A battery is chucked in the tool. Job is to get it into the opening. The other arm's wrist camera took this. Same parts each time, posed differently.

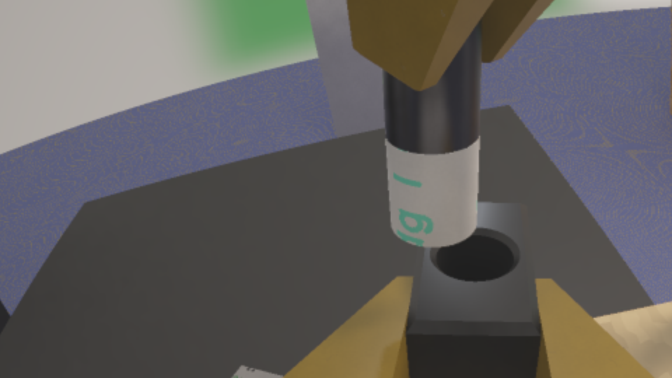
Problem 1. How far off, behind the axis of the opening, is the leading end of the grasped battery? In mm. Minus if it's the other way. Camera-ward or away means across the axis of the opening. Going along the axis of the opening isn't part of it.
-11.7
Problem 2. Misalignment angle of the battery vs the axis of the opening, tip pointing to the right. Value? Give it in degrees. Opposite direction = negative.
-0.8
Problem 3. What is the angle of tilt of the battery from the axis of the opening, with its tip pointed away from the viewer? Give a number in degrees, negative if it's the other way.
0.5
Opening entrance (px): (475, 252)
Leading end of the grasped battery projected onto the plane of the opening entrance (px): (435, 279)
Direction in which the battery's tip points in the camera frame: [0.00, 0.79, 0.61]

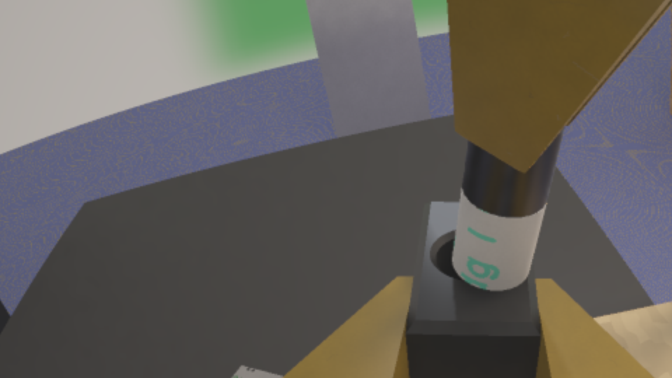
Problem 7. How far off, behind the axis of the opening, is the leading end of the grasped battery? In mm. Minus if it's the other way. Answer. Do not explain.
-6.6
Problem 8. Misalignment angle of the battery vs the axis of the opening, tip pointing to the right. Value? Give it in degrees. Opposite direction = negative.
-6.4
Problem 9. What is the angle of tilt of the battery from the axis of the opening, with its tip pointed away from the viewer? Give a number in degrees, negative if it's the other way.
5.3
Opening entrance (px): (475, 252)
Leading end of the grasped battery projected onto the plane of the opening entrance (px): (490, 267)
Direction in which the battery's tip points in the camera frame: [-0.09, 0.73, 0.68]

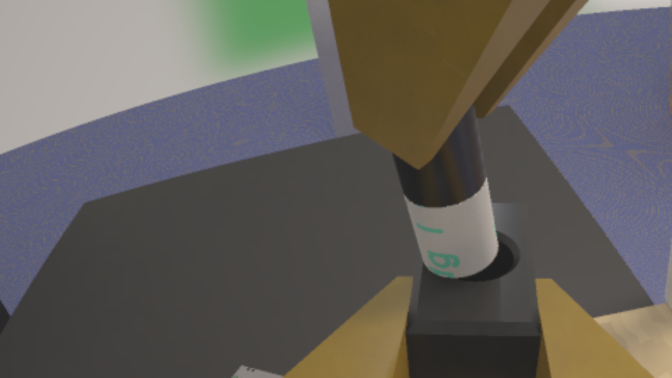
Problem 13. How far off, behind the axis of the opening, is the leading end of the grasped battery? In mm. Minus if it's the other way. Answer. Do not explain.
-2.6
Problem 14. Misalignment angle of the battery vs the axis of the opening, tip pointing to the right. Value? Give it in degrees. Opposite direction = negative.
9.1
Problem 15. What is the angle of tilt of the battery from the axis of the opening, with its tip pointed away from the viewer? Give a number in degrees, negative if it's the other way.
7.8
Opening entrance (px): (475, 252)
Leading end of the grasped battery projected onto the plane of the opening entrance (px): (460, 258)
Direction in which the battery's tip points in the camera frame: [0.18, 0.70, 0.70]

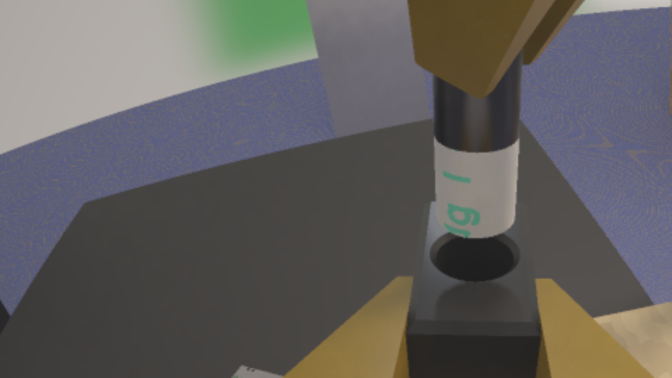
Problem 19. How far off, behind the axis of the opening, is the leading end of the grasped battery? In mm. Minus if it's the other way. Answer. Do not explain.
0.0
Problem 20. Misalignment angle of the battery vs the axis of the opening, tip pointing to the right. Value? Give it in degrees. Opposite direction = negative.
0.0
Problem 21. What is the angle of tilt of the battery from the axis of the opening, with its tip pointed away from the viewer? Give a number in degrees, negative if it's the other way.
0.0
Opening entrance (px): (475, 252)
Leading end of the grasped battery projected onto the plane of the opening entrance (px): (475, 252)
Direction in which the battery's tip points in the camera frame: [0.01, 0.79, 0.61]

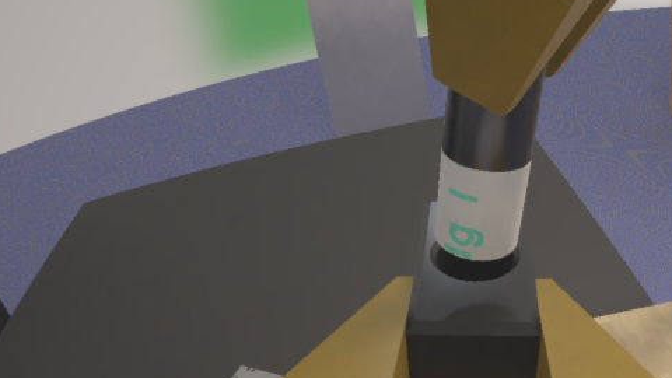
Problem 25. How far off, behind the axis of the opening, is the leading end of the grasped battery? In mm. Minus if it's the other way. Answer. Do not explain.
-9.4
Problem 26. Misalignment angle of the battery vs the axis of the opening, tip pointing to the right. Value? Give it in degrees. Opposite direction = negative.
-5.3
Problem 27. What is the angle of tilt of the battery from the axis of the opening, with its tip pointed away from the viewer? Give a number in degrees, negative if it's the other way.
-1.1
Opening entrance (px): (475, 252)
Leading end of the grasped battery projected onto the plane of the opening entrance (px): (475, 273)
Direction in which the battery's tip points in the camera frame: [-0.08, 0.80, 0.59]

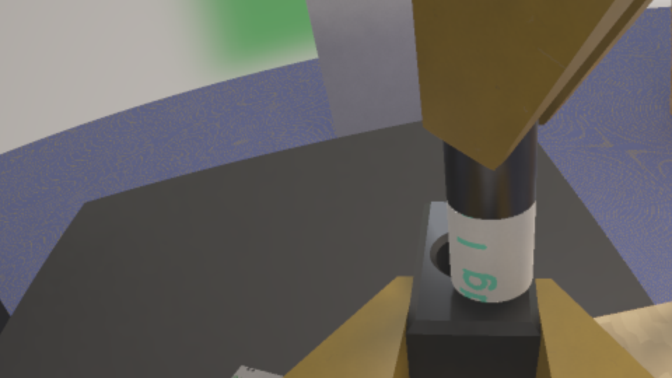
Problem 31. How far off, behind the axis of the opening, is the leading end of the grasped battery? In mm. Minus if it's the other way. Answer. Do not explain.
-13.8
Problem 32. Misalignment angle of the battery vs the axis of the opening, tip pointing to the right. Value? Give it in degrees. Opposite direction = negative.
2.1
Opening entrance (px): (475, 252)
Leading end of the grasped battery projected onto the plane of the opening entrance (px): (491, 284)
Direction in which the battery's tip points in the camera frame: [0.05, 0.79, 0.61]

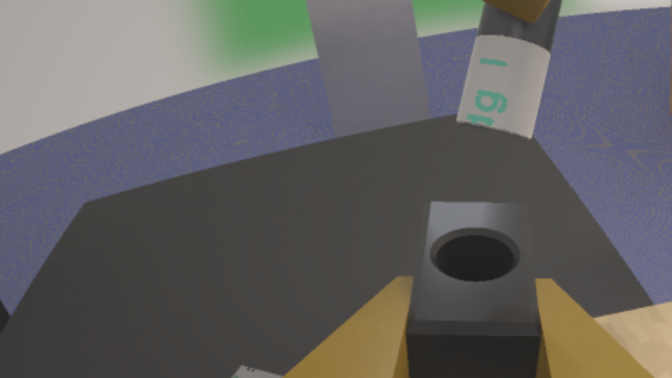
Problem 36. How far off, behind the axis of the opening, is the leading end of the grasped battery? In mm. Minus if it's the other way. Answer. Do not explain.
14.8
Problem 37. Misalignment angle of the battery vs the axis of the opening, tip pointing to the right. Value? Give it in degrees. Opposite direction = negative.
-11.9
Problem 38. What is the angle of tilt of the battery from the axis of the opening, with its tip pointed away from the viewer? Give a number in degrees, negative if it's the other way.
-28.6
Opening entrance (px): (475, 252)
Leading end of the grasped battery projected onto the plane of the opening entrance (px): (490, 223)
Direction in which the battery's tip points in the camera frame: [-0.22, 0.96, 0.16]

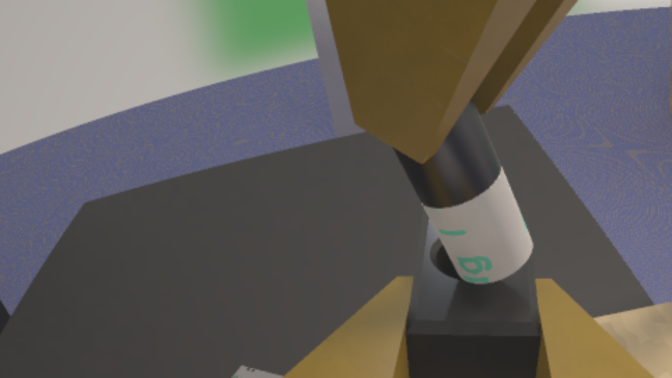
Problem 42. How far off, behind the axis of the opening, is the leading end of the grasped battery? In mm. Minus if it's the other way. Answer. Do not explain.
-9.4
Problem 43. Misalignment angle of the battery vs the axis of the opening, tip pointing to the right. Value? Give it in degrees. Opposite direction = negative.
21.6
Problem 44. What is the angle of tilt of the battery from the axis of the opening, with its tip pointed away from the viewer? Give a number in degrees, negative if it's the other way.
1.9
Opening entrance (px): (475, 252)
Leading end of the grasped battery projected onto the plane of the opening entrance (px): (493, 274)
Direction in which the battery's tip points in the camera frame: [0.38, 0.73, 0.57]
